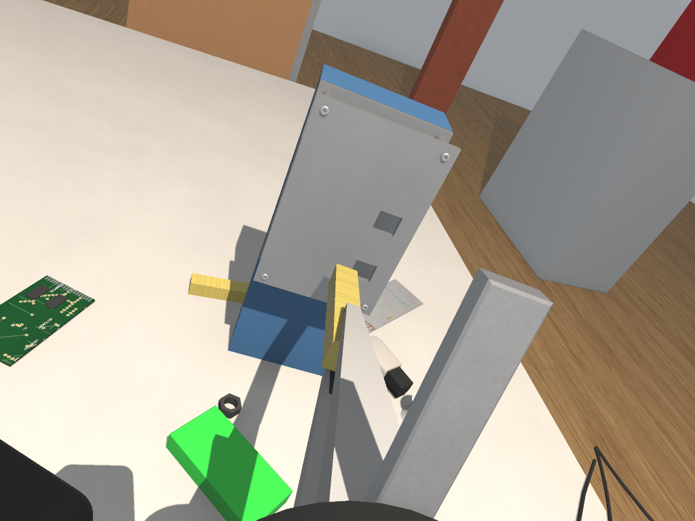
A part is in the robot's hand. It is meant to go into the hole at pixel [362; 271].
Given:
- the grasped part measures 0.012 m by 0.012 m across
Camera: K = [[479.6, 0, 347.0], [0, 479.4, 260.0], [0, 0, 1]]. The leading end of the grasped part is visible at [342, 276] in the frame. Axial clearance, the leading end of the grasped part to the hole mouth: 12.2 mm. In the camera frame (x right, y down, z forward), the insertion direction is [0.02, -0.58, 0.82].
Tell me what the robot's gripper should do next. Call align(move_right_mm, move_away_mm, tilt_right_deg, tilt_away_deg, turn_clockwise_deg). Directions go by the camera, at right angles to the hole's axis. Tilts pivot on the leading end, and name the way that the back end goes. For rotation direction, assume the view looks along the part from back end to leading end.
align(11.0, 5.3, -1, 18, 0)
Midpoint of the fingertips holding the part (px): [344, 325]
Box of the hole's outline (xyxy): [348, 259, 377, 282]
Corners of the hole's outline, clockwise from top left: [356, 259], [377, 266], [368, 282], [348, 276]
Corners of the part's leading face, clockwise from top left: [336, 263], [357, 270], [349, 290], [328, 282]
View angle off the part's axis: 19.6°
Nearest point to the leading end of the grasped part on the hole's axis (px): [363, 284]
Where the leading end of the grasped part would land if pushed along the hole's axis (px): [343, 263]
